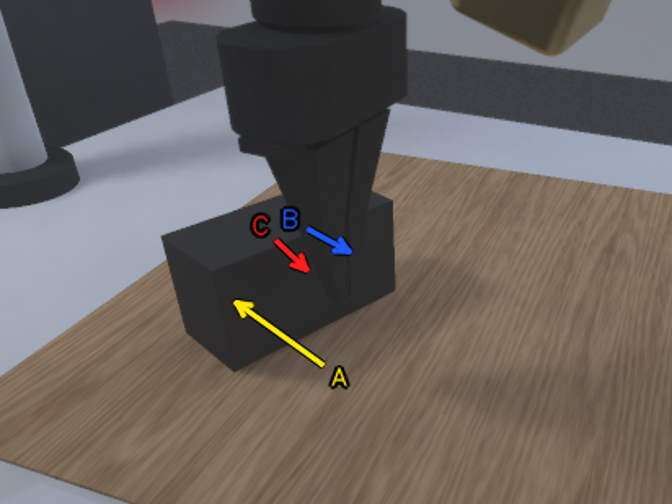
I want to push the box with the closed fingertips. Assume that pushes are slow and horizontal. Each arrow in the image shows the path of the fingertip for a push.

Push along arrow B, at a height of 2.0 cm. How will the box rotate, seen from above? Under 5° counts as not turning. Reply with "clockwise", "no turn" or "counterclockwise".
clockwise

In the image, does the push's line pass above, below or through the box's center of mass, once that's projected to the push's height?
Above it

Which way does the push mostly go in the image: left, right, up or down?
right
